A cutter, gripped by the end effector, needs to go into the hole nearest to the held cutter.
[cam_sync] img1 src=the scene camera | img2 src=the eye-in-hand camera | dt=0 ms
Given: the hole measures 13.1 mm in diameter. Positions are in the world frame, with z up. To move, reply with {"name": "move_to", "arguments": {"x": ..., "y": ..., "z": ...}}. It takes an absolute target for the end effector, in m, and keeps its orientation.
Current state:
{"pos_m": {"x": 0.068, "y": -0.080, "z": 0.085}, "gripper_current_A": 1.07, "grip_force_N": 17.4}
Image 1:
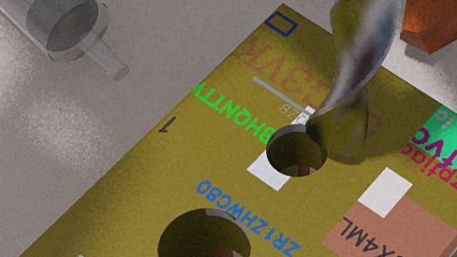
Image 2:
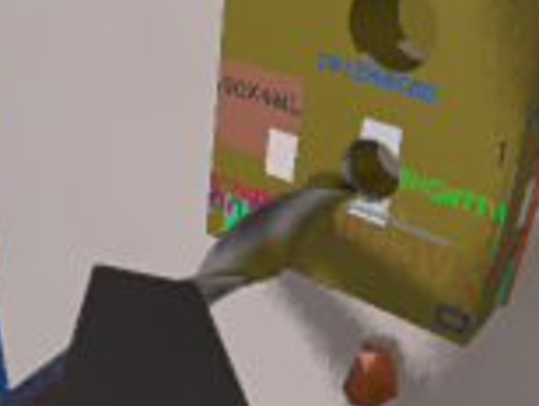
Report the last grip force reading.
17.4 N
